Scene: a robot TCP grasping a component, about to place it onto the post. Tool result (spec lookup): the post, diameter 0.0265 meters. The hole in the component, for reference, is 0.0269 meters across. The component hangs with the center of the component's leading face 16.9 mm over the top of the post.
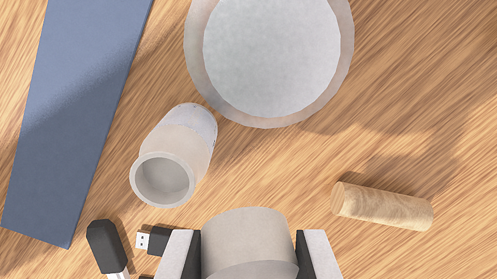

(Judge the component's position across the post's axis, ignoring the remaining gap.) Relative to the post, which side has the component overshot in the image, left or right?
Right

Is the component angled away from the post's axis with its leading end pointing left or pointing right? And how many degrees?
left, 14°

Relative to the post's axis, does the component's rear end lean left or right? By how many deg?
right, 14°

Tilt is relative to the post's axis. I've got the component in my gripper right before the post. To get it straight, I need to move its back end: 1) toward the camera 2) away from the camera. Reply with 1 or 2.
1

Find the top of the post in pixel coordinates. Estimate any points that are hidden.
(162, 181)

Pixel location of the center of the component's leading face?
(244, 229)

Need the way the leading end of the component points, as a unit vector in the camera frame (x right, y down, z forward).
[-0.14, -0.71, 0.69]

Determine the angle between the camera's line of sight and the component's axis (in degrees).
64°

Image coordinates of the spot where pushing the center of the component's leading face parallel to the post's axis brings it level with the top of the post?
(244, 202)

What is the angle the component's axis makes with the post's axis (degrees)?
25°
